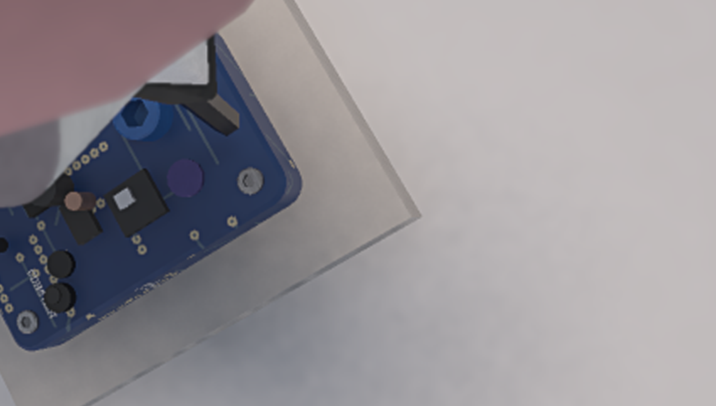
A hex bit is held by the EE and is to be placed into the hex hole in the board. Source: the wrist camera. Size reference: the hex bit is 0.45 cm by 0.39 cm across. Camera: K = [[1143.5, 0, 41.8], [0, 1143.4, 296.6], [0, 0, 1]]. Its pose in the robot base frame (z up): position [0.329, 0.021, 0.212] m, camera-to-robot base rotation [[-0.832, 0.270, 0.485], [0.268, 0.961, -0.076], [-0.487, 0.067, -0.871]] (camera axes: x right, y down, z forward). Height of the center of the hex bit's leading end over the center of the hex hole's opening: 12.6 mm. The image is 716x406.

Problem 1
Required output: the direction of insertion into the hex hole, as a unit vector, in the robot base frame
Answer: [0.00, 0.00, -1.00]
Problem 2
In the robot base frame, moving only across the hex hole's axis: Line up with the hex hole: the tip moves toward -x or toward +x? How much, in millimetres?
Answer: +x, 19.6 mm
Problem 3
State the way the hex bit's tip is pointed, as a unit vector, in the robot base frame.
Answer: [0.17, 0.04, -0.98]
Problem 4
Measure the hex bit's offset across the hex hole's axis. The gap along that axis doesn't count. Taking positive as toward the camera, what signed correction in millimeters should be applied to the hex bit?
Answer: -21.8 mm
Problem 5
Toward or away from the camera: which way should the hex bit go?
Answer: Away from the camera
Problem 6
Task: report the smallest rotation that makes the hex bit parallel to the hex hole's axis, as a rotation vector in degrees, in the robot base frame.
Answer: [-2, 10, 0]
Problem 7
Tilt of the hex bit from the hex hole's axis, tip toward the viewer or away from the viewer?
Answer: away
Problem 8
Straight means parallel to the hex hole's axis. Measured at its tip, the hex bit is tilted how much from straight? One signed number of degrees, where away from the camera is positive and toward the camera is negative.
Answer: +7°
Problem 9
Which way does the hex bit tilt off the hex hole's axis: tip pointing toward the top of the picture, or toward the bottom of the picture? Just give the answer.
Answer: down
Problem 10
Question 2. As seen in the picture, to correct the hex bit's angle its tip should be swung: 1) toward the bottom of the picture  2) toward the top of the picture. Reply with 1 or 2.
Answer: 2
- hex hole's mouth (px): [134, 113]
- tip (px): [226, 122]
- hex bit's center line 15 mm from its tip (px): [206, 105]
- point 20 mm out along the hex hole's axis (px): [82, 104]
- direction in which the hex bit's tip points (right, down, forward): [0.35, 0.02, 0.94]
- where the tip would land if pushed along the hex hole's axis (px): [253, 127]
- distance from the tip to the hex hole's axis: 21.8 mm
